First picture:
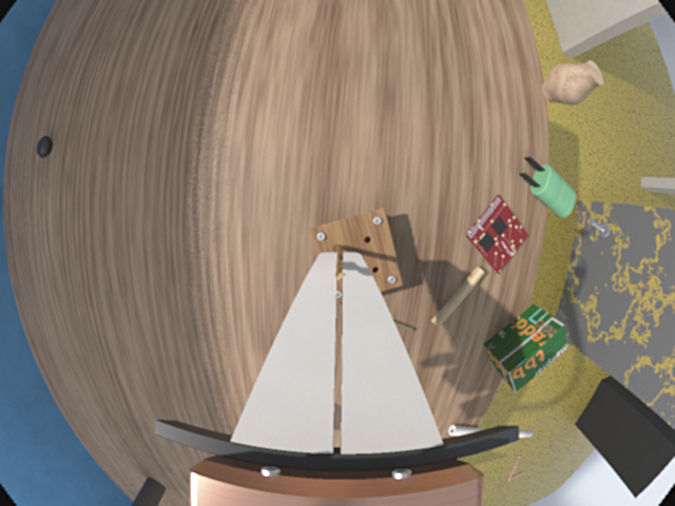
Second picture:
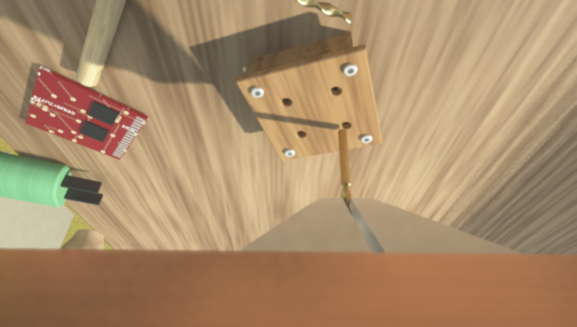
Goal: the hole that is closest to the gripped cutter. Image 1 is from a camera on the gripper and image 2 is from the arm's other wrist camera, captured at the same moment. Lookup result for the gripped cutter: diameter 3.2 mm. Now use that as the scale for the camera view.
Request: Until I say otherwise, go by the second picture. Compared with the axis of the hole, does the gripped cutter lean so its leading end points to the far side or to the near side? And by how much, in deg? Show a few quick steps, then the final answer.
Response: If it were straight, the gripped cutter would be seen about 48° from end-on
It's seen about 48° from end-on
Its back end leans 48 - 48 = 0°
Answer: 0°
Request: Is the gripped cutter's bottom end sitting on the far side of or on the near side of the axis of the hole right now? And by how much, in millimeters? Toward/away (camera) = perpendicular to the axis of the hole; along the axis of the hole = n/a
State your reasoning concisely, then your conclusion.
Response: Leading end at (342, 131), hole at (345, 125)
Gap along the axis ≈ 1.6 mm
Pushed straight in, it lands at (341, 127)
Its miss has a component of 1.5 px to the far side
Scale that way ≈ 1.86 px/mm
Offset = 1.5 / 1.86 = 0.8 mm
Answer: 0.8 mm to the far side
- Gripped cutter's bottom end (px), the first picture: (339, 247)
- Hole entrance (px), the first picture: (336, 248)
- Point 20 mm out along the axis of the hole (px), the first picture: (336, 256)
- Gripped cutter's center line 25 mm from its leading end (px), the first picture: (339, 257)
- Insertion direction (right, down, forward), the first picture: [0.01, -0.20, 0.98]
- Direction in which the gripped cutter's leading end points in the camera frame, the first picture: [0.00, -0.20, 0.98]
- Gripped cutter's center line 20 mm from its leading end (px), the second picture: (345, 176)
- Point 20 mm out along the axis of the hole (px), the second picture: (349, 170)
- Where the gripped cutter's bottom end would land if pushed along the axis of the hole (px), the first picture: (339, 246)
